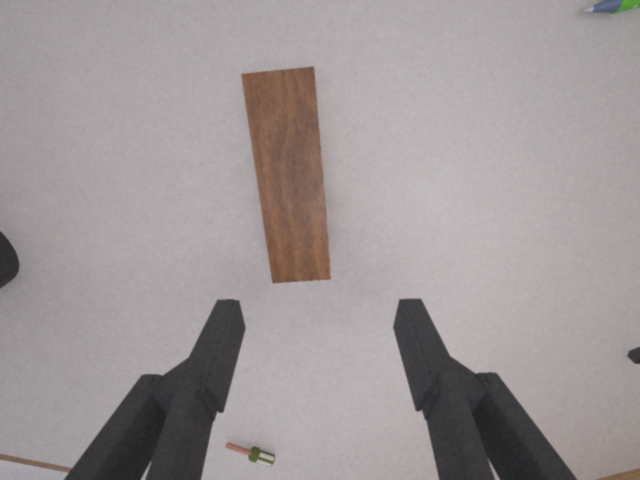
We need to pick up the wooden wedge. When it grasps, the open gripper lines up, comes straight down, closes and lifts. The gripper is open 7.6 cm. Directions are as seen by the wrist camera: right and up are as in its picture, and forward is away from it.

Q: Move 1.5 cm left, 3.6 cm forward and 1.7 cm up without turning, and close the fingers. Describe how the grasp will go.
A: It's held firmly, and lifts cleanly.

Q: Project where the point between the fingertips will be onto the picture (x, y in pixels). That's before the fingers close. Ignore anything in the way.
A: (296, 271)
